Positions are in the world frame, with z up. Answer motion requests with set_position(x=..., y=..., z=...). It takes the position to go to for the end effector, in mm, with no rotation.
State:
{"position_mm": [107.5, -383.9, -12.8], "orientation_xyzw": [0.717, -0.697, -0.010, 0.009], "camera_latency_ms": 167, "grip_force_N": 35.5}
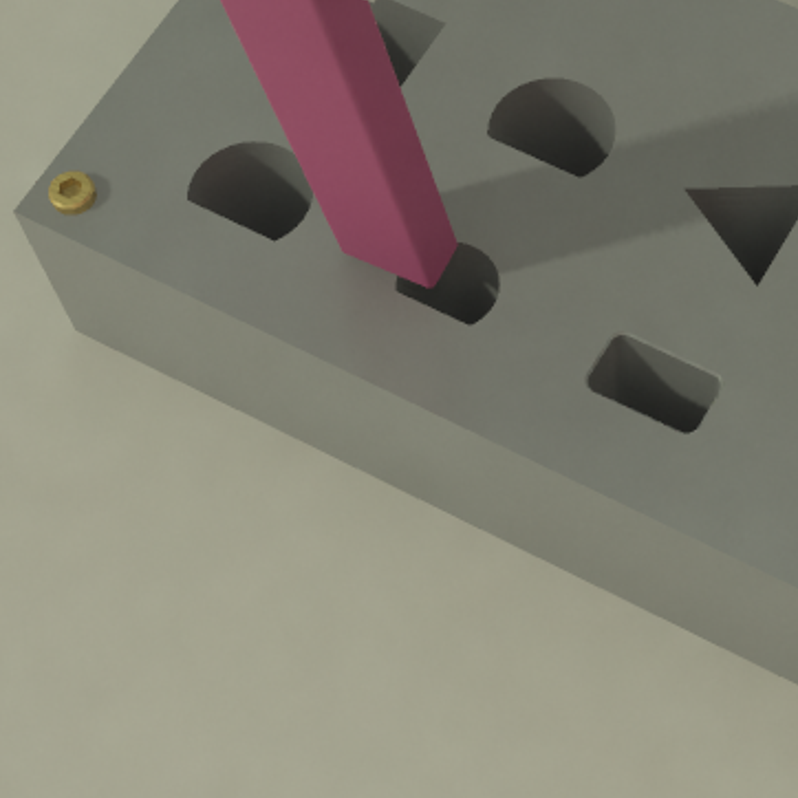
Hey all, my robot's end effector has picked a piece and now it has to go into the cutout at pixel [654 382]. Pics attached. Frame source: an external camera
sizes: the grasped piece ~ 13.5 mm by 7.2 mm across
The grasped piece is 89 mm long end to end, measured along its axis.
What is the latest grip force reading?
35.5 N
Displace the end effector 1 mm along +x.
set_position(x=108.5, y=-383.9, z=-12.8)
